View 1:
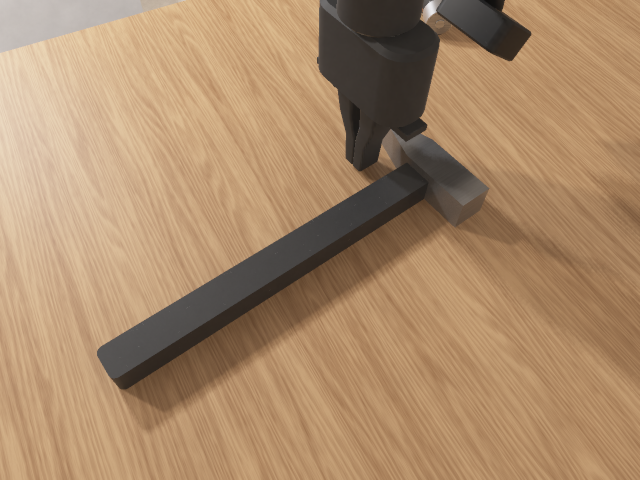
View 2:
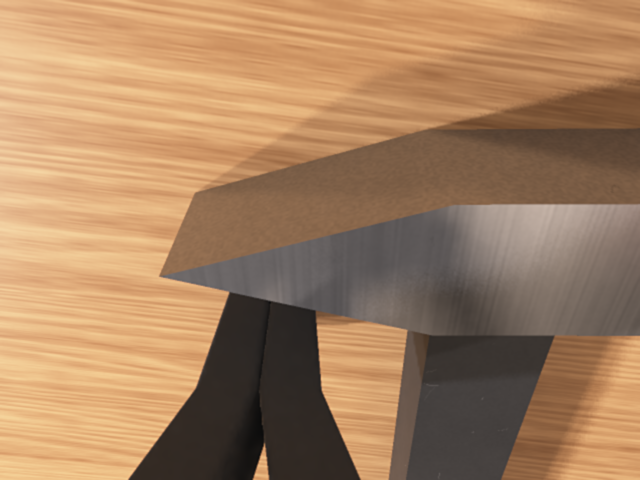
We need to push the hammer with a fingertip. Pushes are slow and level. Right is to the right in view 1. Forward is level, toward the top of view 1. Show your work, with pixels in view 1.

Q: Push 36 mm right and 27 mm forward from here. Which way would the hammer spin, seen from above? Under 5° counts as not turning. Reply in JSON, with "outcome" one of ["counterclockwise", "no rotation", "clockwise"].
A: Center of mass: [413, 184]
Path: [361, 159] to [404, 134]
Looking along the push, its line passes 47 mm left of the center of mass.
Pushing on the left turns it clockwise.
Answer: {"outcome": "clockwise"}
